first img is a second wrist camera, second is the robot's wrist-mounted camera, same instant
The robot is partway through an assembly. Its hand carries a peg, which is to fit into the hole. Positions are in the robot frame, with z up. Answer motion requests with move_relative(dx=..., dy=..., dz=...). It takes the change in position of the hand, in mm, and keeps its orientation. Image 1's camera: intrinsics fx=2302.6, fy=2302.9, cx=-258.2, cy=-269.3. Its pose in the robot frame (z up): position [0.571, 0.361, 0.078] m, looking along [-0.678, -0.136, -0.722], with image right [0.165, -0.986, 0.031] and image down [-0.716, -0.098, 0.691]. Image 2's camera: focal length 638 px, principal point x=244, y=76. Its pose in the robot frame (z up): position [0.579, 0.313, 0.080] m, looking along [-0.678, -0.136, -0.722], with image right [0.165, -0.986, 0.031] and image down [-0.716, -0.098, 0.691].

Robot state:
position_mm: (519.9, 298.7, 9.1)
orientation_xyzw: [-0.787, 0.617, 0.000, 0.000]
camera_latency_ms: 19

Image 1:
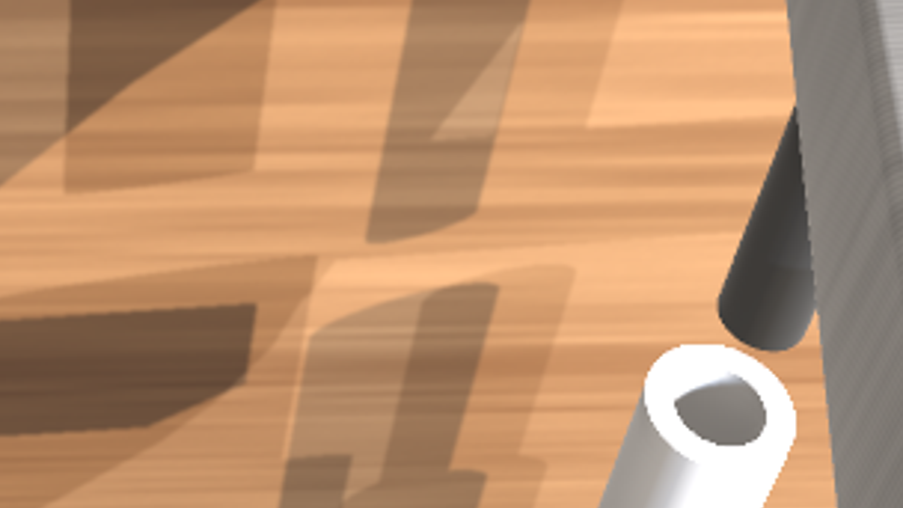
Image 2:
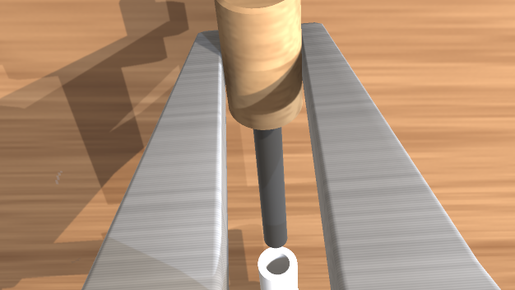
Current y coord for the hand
298.7 mm

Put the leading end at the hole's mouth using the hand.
move_relative(dx=-9.5, dy=-2.3, dz=-0.2)
